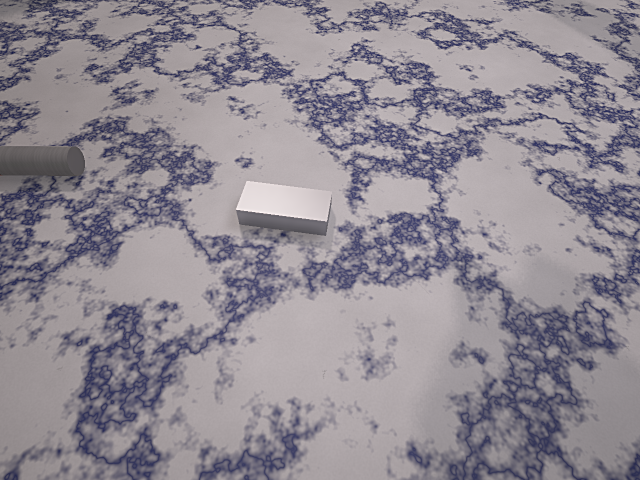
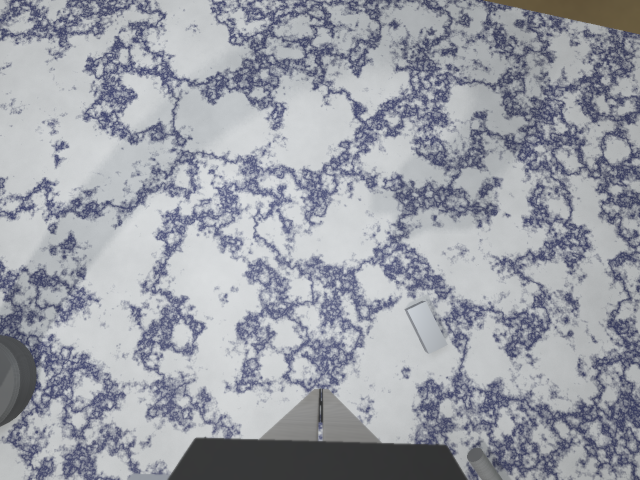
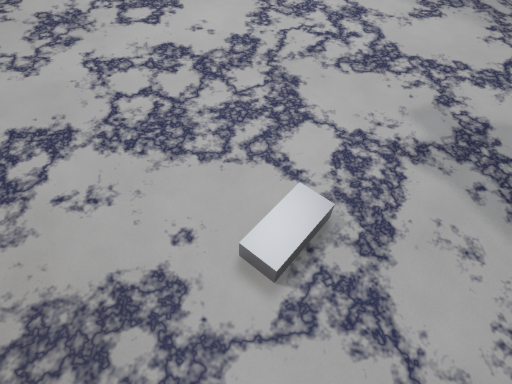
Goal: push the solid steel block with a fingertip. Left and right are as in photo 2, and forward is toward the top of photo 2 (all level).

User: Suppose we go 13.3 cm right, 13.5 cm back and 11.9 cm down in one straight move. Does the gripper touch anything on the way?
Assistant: No
